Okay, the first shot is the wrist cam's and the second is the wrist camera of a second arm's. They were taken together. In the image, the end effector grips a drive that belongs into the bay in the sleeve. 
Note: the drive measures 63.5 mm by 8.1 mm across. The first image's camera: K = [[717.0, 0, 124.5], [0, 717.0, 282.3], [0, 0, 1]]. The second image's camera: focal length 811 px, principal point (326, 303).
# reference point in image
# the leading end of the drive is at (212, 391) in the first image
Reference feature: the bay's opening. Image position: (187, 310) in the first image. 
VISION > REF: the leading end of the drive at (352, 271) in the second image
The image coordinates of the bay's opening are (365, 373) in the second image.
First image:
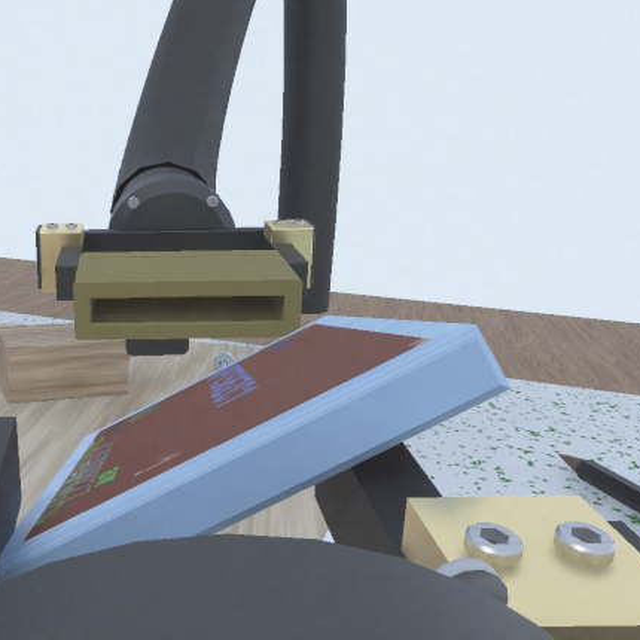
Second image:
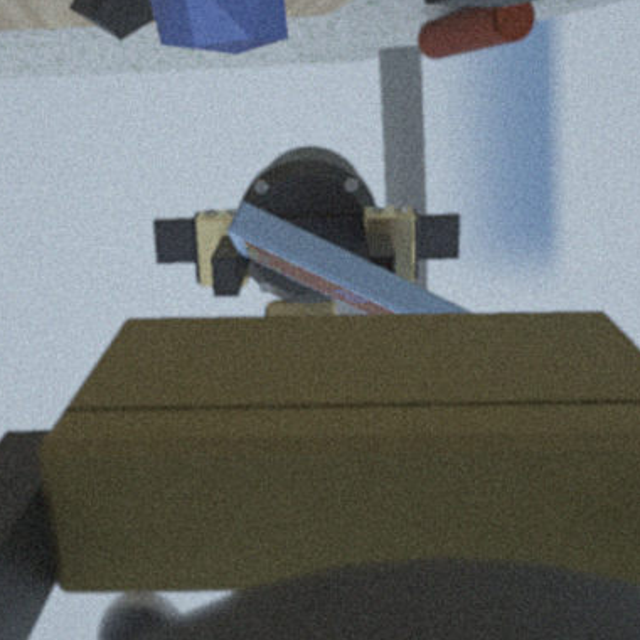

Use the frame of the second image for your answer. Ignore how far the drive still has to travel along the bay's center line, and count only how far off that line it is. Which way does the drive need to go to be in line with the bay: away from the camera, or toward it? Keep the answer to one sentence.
It needs to go toward the camera.
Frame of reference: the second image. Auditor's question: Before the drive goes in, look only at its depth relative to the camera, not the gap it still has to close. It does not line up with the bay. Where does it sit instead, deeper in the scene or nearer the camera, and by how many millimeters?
Deeper in the scene, 4.1 mm
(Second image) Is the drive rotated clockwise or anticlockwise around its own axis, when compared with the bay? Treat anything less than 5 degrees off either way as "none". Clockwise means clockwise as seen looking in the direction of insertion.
Anticlockwise
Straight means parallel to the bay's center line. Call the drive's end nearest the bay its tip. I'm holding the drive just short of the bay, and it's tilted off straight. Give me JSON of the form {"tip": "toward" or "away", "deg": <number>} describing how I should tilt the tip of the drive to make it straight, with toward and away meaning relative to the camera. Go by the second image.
{"tip": "away", "deg": 18}
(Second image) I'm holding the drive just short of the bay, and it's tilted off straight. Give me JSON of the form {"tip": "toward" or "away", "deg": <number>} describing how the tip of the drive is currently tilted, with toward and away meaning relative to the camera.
{"tip": "toward", "deg": 18}
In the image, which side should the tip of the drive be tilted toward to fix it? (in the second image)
Left
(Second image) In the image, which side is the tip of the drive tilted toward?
Right
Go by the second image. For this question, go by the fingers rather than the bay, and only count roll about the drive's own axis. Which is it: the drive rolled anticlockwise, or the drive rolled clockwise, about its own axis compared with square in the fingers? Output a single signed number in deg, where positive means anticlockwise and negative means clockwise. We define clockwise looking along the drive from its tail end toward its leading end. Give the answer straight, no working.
26
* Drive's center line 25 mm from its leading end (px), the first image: (217, 405)
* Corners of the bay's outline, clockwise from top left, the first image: (90, 299), (284, 296), (283, 321), (91, 324)
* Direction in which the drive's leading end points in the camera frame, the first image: [0.08, 0.03, 1.00]
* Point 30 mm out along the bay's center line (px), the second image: (358, 311)
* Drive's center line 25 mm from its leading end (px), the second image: (343, 275)
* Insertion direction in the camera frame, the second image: [0.00, 0.32, -0.95]
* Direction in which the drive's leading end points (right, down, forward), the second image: [0.07, 0.00, -1.00]
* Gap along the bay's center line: 70.5 mm
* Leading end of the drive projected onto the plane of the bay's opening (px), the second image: (365, 397)
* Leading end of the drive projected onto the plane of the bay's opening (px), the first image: (187, 298)
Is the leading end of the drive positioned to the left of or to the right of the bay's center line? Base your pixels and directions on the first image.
Right
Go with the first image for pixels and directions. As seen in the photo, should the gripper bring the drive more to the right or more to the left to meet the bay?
It should bring it more to the left.
